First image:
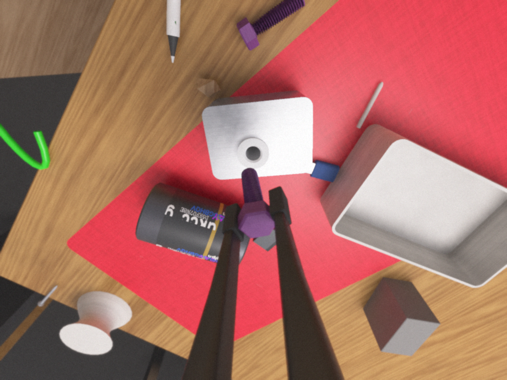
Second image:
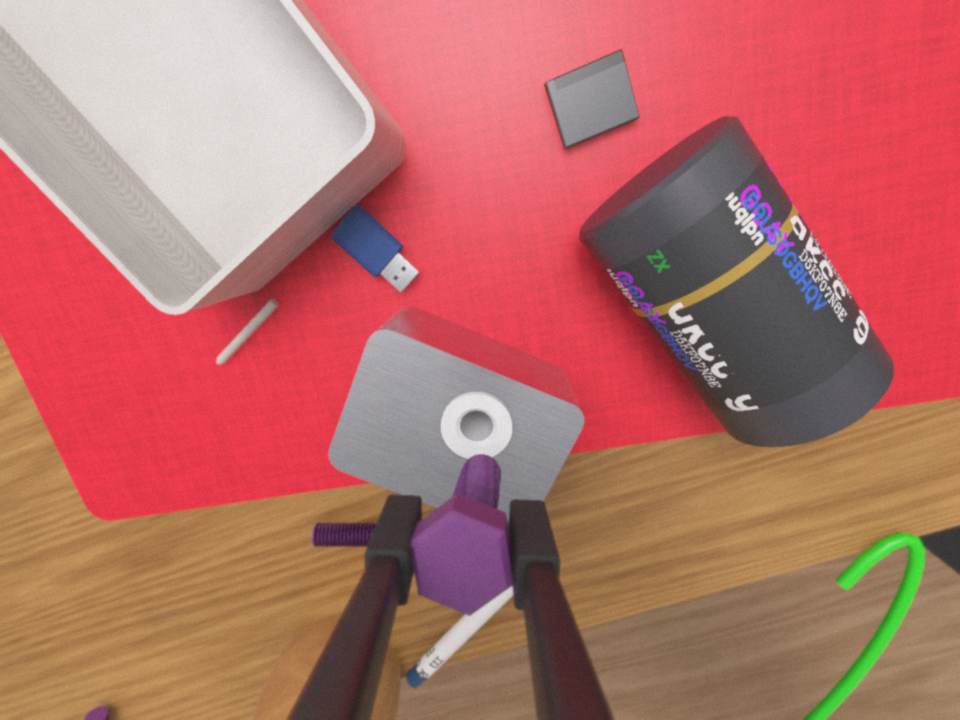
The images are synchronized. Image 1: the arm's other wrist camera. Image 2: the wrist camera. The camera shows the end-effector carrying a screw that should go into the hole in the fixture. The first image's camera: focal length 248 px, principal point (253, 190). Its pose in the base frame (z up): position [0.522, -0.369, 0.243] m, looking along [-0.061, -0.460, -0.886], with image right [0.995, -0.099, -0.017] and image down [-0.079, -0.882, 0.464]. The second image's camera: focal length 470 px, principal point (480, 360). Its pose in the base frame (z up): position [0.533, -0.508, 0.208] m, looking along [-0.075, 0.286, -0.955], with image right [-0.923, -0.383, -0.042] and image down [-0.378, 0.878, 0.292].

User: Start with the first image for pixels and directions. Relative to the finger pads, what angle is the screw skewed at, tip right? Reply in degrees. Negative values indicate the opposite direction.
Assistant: -4.9
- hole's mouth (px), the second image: (476, 427)
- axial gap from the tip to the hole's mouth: 0.0342 m
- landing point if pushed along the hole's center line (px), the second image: (485, 423)
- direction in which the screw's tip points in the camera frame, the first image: [-0.11, -0.58, 0.80]
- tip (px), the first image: (249, 174)
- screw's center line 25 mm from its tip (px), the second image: (473, 507)
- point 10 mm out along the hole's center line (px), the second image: (475, 440)
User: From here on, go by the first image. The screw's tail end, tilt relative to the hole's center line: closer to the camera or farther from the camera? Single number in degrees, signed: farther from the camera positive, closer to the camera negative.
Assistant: 7.9
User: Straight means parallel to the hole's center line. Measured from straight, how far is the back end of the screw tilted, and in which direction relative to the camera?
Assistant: 7.9°, away from the camera
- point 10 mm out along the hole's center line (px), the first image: (252, 158)
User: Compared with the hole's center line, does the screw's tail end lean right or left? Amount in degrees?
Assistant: 7.6 degrees right
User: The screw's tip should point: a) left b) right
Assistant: b
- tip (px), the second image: (481, 472)
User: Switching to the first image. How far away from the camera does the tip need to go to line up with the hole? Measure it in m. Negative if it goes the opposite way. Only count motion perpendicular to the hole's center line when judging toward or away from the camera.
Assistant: -0.0031
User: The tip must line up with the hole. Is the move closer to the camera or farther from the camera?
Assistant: closer
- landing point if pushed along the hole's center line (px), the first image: (250, 157)
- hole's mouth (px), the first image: (253, 154)
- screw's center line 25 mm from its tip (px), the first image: (252, 195)
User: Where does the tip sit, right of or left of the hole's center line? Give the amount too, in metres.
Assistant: 0.0019 m left
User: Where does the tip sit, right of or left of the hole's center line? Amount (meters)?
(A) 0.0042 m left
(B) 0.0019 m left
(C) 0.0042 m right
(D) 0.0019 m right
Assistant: B
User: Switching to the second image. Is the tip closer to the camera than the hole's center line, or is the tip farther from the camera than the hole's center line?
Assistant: closer
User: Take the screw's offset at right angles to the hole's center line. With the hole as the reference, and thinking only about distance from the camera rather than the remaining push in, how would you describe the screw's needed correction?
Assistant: Further from the camera
